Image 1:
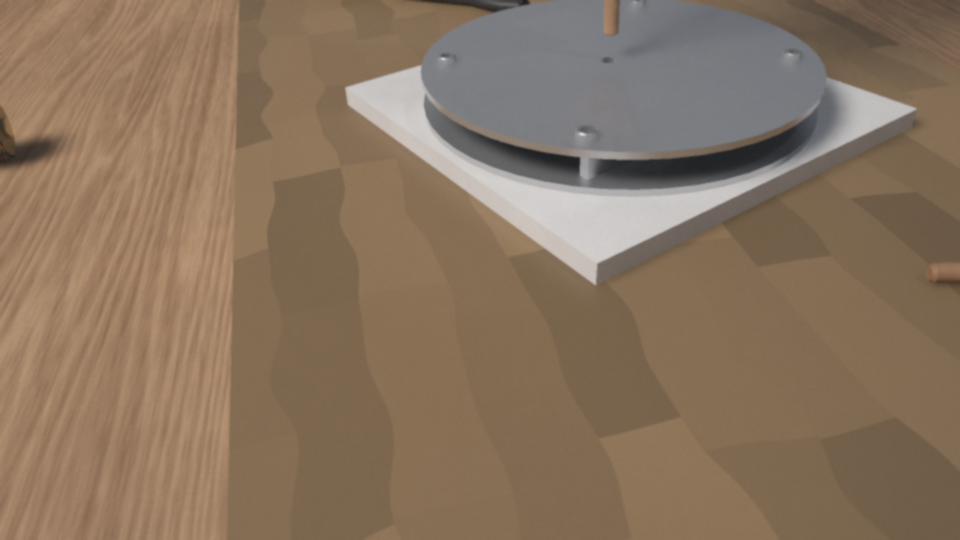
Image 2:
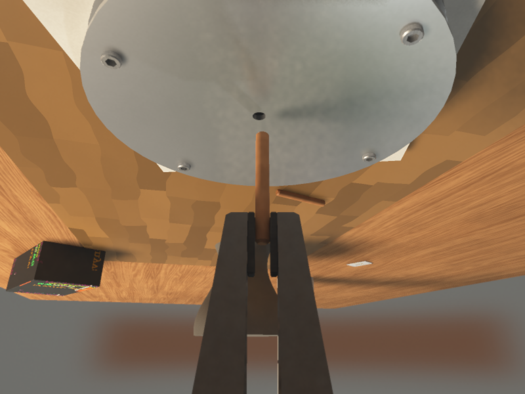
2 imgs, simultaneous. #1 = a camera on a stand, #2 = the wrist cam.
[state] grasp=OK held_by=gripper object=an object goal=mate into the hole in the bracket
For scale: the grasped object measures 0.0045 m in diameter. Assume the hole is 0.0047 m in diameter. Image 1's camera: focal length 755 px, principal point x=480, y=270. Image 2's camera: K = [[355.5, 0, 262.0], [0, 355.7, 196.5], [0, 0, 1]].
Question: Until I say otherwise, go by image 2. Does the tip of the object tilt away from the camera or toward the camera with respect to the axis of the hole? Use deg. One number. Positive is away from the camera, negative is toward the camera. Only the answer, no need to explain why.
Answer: 4.0
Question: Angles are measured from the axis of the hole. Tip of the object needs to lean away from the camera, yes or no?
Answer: No
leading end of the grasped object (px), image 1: x=611, y=34
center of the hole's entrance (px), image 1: x=607, y=60
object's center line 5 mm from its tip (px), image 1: x=611, y=17
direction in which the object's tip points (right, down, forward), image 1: [0.07, 0.83, 0.55]
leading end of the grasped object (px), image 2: x=262, y=133
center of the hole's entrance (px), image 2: x=259, y=116
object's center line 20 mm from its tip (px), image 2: x=262, y=185
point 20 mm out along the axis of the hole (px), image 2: x=259, y=166
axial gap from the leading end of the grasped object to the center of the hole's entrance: 7.5 mm
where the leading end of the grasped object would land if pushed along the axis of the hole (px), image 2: x=262, y=115
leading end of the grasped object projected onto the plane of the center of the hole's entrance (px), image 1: x=609, y=58
